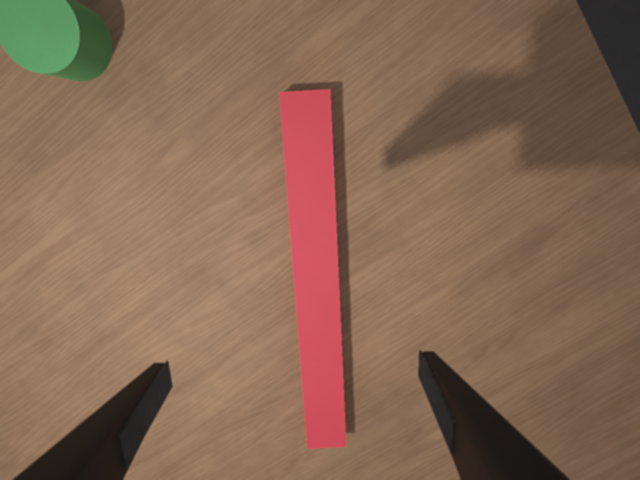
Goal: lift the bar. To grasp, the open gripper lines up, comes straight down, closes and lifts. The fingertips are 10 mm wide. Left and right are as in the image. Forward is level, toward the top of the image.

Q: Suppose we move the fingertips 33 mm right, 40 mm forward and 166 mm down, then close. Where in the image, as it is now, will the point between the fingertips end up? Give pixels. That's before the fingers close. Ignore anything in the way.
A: (353, 179)

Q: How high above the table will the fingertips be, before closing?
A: 5 mm

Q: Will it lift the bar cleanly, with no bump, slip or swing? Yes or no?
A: No

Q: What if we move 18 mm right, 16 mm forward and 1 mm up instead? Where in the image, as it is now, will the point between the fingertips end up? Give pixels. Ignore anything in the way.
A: (352, 324)

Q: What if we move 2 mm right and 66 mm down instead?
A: (306, 287)

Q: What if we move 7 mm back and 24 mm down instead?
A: (298, 347)

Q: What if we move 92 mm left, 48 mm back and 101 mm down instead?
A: (151, 339)

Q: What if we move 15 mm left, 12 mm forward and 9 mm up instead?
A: (240, 350)

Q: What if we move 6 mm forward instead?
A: (294, 352)

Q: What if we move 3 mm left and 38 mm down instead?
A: (291, 314)
